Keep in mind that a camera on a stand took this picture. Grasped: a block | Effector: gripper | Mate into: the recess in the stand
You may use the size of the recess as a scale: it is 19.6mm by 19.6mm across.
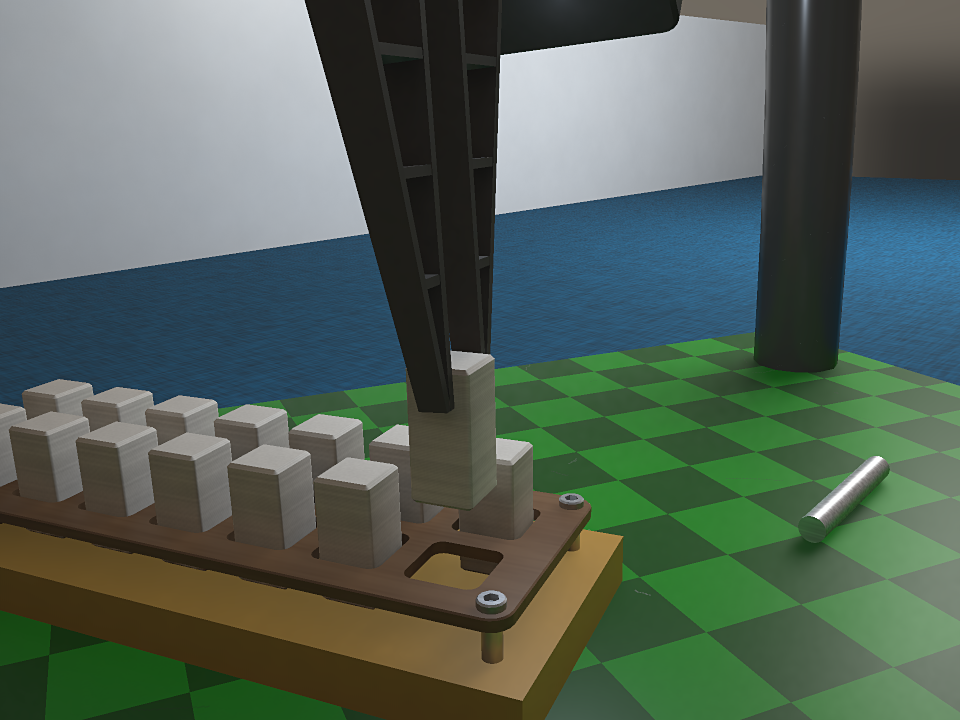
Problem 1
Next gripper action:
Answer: It's lined up and straight, so slide it straight in.
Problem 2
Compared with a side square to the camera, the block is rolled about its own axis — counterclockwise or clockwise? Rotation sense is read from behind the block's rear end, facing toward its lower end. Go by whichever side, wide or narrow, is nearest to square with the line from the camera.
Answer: Clockwise
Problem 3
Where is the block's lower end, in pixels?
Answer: (455, 495)
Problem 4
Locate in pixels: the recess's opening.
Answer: (454, 564)
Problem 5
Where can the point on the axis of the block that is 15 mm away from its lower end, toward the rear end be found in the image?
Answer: (453, 435)
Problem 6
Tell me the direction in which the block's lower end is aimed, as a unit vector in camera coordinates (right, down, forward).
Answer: [0.02, 0.96, 0.27]
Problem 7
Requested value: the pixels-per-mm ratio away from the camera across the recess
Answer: 2.0
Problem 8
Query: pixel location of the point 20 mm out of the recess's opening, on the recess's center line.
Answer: (451, 487)
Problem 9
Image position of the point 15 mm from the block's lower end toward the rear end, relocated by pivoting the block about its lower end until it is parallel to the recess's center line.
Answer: (453, 435)
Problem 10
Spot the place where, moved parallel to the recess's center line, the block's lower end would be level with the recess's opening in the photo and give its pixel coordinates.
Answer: (457, 562)
